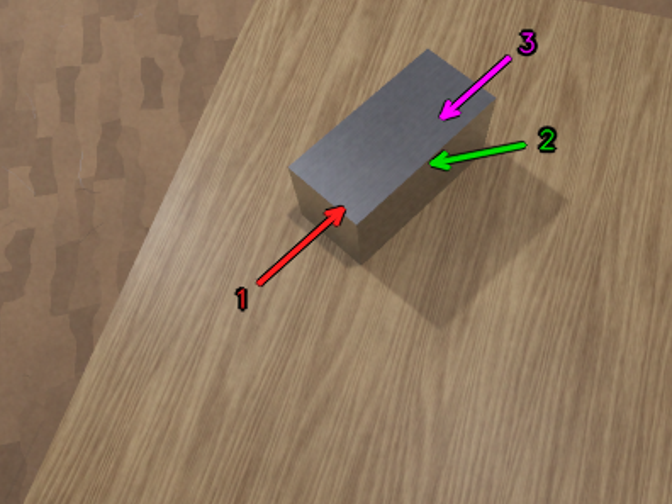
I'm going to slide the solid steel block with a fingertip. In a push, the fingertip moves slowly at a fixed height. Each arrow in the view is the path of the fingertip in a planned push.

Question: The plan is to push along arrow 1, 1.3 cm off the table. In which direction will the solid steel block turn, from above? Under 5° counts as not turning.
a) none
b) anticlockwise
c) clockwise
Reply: a
